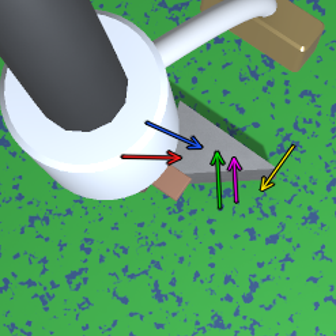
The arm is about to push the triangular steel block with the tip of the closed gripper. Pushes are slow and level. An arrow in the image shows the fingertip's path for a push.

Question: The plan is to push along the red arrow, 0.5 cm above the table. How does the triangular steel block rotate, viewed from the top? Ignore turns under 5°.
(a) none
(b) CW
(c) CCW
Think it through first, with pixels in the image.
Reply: The push goes from (122, 156) to (179, 157).
In the image, it goes mostly right.
The center of mass is at (205, 153). Projected to the push's height, it's at (206, 158).
The push's line passes through the center of mass.
Pushing right, through the center of mass, slides it with almost no turn.
Answer: a
